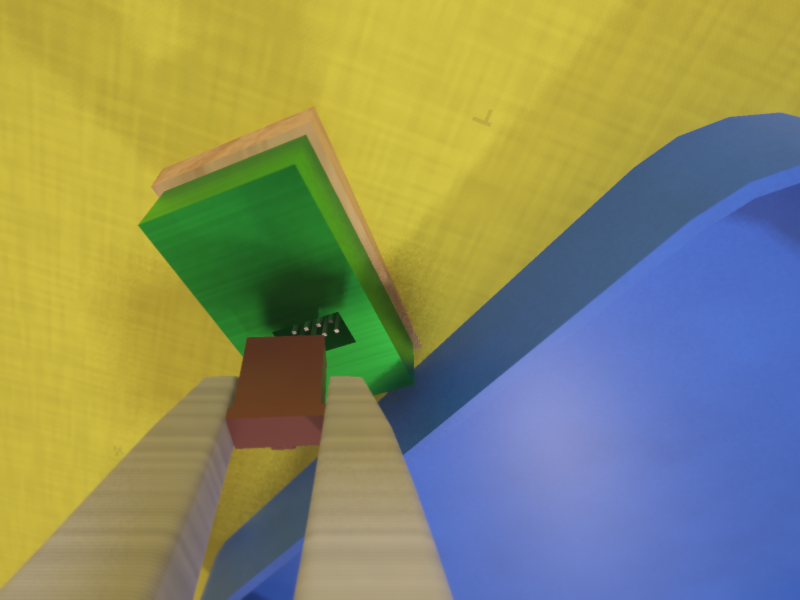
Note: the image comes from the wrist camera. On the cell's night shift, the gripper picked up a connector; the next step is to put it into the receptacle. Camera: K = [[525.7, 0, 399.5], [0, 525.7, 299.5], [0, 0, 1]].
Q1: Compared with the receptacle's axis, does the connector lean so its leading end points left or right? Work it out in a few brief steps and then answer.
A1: Leading end at (288, 349)
10 mm back along its center line: (283, 395)
If it were straight, that would be at (277, 392)
The difference has a component of 5.7 px right
At about 6.32 px/mm, that's 5.7 / 6.32 = 0.9 mm
Its rear end leans asin(0.9 / 10) = 5° that way, so its leading end points left
Final answer: Left

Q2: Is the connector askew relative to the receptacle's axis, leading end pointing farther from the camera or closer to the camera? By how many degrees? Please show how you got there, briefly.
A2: Leading end at (288, 349)
10 mm back along its center line: (283, 395)
If it were straight, that would be at (277, 392)
The difference has a component of 2.4 px farther from the camera
At about 4.14 px/mm, that's 2.4 / 4.14 = 0.6 mm
Its rear end leans asin(0.6 / 10) = 3° that way, so its leading end points closer to the camera
Final answer: Closer, 3°

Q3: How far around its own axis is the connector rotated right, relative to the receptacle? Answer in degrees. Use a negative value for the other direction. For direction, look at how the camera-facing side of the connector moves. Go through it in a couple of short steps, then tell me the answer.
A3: Across its leading end, its midline runs from (250, 350) to (325, 348)
Matched to the receptacle, that would run from (255, 360) to (321, 338)
So it's rolled about 23° right
Final answer: 23

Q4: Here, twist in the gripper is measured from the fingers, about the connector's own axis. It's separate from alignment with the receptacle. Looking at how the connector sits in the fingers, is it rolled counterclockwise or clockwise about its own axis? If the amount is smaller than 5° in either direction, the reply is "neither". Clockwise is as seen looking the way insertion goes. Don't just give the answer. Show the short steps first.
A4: Across its leading end, its midline runs from (250, 350) to (325, 348)
Square in the fingers, that would run from (250, 351) to (325, 347)
So it's rolled about 2° clockwise
Final answer: neither

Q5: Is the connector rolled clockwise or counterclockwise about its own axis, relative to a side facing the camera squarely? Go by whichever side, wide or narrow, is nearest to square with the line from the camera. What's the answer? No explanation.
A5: Counterclockwise

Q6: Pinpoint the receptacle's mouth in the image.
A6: (314, 337)

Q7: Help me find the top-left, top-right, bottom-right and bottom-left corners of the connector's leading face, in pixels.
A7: (247, 336), (324, 333), (326, 362), (253, 364)

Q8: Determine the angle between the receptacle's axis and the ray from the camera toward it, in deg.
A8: 43°

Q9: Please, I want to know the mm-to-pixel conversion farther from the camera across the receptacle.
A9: 4.0

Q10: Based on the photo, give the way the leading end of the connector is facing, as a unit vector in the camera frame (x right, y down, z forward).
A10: [-0.07, -0.68, 0.73]

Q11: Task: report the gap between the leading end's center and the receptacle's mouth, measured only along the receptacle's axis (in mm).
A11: 4.1 mm

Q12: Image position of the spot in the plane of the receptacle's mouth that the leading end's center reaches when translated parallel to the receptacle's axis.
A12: (292, 333)
